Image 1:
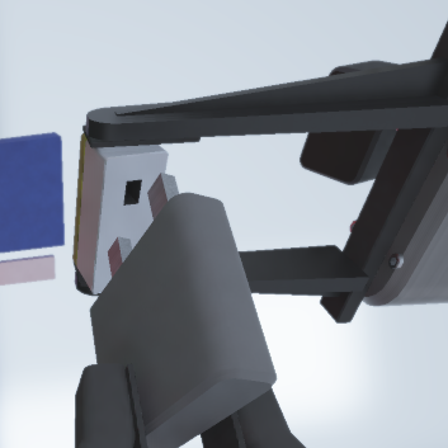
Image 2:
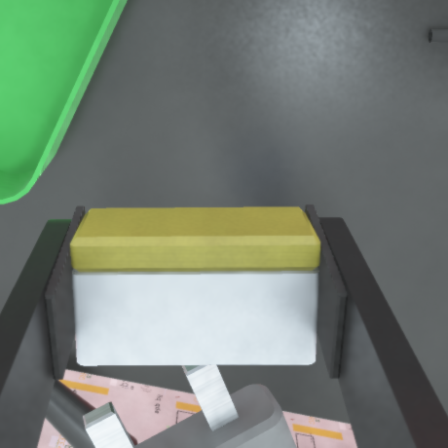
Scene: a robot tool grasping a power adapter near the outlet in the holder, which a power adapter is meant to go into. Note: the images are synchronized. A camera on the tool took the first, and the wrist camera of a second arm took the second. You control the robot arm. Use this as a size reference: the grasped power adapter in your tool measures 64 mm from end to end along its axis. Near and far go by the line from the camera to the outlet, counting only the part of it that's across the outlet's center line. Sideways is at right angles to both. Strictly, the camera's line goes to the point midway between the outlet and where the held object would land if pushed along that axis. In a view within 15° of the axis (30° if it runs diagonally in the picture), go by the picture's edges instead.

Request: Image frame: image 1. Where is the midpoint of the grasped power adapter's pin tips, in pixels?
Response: [138, 215]
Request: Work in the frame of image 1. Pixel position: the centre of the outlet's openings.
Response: [127, 229]
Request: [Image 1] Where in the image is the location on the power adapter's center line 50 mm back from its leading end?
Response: [170, 373]
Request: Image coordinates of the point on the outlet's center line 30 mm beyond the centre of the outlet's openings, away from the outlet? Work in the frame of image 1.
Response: [168, 279]
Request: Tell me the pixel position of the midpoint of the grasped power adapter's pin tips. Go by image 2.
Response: [148, 387]
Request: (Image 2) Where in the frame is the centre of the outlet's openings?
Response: [195, 340]
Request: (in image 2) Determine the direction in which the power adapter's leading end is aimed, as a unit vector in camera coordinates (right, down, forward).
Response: [-0.34, -0.86, -0.38]
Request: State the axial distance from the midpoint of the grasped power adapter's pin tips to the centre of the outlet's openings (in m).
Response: 0.0119 m
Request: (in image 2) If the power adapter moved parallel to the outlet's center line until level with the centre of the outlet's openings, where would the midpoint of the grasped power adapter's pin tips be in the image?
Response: [146, 333]
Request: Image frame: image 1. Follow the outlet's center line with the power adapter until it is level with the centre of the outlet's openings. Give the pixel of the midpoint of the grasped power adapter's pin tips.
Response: [122, 198]
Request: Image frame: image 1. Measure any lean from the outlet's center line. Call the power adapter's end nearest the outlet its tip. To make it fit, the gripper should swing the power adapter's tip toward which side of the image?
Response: Left
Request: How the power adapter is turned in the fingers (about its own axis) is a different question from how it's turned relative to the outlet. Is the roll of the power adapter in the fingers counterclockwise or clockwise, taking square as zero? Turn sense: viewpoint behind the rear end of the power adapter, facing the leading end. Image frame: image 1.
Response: Clockwise
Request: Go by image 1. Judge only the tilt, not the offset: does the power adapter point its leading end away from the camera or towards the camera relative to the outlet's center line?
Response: Towards
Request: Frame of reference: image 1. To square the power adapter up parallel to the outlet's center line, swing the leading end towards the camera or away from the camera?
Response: Away
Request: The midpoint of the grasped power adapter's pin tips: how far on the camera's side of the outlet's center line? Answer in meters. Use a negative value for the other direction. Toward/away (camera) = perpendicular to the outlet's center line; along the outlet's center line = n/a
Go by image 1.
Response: 0.0090
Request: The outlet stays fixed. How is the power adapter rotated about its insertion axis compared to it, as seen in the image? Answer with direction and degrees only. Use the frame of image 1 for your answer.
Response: clockwise 17 degrees
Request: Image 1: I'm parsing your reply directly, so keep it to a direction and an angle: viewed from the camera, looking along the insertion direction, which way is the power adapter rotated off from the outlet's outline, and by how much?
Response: clockwise 17°
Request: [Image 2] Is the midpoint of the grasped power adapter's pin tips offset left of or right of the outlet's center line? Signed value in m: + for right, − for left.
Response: -0.0095
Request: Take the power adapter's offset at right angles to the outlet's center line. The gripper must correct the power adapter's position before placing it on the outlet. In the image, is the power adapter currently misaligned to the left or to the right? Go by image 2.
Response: To the left
